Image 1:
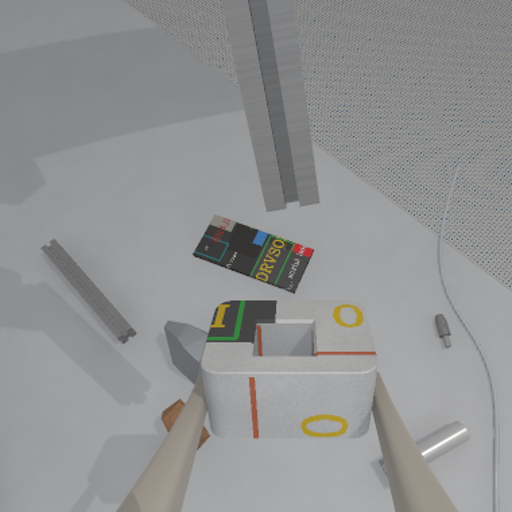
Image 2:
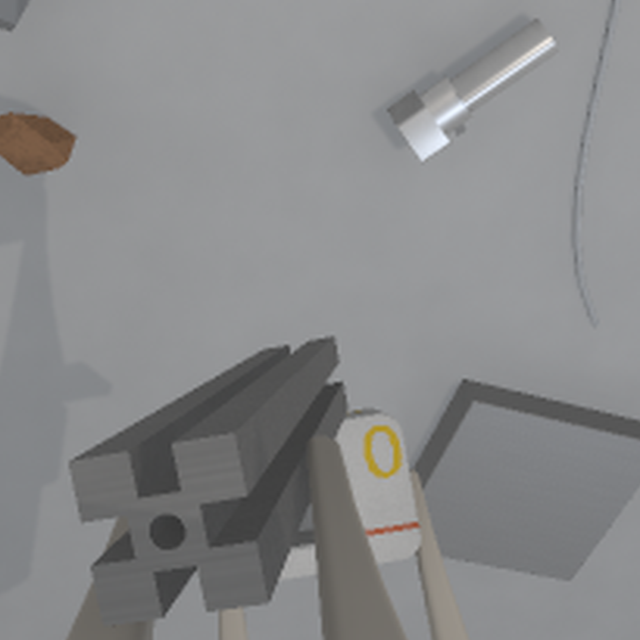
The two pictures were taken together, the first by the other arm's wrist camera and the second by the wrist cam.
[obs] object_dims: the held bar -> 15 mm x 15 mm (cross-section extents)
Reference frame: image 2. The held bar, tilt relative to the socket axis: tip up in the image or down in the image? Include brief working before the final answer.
Tip at (305, 378)
50 mm back along its center line: (274, 412)
If it were straight, that would be at (322, 384)
The difference has a component of 28.4 px down in the image
At about 6.34 px/mm, that's 28.4 / 6.34 = 4.5 mm
Its back end leans asin(4.5 / 50) = 5° that way, so its tip points up in the image
Answer: Up

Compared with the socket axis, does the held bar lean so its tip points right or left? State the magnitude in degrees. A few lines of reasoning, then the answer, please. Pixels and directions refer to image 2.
Tip at (305, 378)
50 mm back along its center line: (274, 412)
If it were straight, that would be at (322, 384)
The difference has a component of 47.6 px left
At about 6.39 px/mm, that's 47.6 / 6.39 = 7.4 mm
Its back end leans asin(7.4 / 50) = 9° that way, so its tip points right
Answer: 9 deg right

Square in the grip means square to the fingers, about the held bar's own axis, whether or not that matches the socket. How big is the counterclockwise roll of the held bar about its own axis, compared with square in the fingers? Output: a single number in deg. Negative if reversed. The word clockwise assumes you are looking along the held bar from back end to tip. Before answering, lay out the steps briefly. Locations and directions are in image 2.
Across its tip, its midline runs from (298, 342) to (312, 413)
Square in the fingers, that would run from (305, 342) to (305, 414)
So it's rolled about 11° counterclockwise
Answer: 11

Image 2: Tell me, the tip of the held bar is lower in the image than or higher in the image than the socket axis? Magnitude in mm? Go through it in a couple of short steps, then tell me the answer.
Tip at (305, 378), socket at (312, 510)
Gap along the axis ≈ 27.4 mm
Pushed straight in, it lands at (299, 376)
Its miss has a component of 133.8 px up in the image
Scale that way ≈ 4.27 px/mm
Offset = 133.8 / 4.27 = 31.3 mm
Answer: 31.3 mm higher
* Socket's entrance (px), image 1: (283, 336)
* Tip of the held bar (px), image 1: (292, 197)
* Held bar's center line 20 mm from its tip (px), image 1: (280, 123)
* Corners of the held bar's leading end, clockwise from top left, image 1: (268, 192), (316, 184), (319, 203), (266, 212)
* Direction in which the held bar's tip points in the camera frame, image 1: [0.16, 0.77, 0.62]
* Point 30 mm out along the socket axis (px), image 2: (321, 531)
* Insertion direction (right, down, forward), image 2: [0.03, -0.01, 1.00]
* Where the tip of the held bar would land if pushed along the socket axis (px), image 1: (292, 281)

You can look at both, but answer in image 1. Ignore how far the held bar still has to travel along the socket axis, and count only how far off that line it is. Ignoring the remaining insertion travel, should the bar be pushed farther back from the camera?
No.

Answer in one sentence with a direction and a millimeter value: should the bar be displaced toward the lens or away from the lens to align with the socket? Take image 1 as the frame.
It should be displaced 31.4 mm toward the lens.
